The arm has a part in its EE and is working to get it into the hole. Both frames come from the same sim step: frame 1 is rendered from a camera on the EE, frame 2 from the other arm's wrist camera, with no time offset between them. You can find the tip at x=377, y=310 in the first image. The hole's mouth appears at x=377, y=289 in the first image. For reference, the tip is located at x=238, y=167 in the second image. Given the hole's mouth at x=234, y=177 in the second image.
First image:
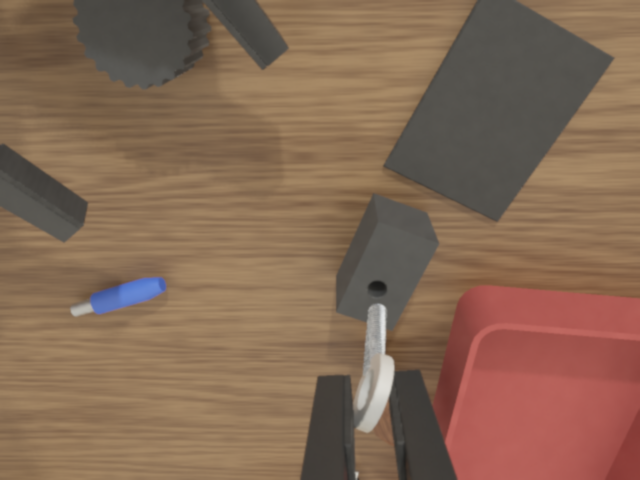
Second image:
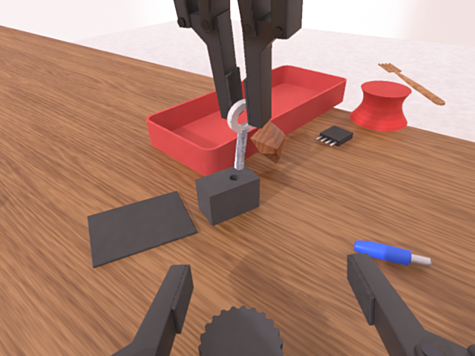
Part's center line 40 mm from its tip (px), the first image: x=371, y=399
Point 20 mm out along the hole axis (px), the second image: x=233, y=151
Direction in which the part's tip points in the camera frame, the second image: [-0.08, 0.78, 0.62]
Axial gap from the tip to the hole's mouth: 5.5 mm
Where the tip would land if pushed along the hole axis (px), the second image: x=239, y=174
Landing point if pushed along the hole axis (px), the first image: x=376, y=301
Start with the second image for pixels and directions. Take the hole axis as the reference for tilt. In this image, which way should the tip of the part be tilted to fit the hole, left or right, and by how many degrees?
Right, 6 degrees
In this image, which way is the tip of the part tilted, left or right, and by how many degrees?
Left, 6 degrees
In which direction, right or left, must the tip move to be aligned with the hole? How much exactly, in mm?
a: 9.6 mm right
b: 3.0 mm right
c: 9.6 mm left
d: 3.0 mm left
d
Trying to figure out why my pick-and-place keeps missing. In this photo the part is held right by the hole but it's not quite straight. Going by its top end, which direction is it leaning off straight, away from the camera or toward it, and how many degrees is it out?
Toward the camera, 3°
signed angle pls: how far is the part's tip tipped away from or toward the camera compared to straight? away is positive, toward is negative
+3°
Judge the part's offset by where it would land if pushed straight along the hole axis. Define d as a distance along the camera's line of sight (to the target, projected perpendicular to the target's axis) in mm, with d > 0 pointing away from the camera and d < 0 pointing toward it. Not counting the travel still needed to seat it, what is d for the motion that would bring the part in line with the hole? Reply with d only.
-3.6
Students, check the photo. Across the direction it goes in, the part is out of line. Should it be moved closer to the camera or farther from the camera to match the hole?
Closer
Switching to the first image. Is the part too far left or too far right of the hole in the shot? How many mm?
Left, 0.7 mm
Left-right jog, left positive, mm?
-0.7 mm
